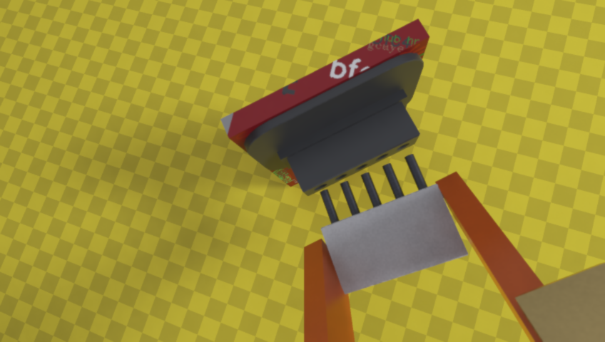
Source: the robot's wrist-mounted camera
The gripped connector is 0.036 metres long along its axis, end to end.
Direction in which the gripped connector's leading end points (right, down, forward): [-0.33, -0.92, 0.23]
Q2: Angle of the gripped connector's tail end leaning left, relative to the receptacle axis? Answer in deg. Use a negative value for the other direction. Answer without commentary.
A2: 6
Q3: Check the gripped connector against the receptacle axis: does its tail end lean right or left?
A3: Left
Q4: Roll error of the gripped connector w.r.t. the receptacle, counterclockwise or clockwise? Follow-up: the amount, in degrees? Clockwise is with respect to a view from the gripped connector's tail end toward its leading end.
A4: Counterclockwise, 12°
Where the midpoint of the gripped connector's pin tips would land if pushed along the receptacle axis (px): (361, 167)
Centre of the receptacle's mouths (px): (361, 167)
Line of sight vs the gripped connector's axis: 81°
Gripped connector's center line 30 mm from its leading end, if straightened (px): (406, 253)
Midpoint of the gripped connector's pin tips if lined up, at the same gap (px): (364, 174)
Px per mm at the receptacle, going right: 2.9
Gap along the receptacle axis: 2.7 mm
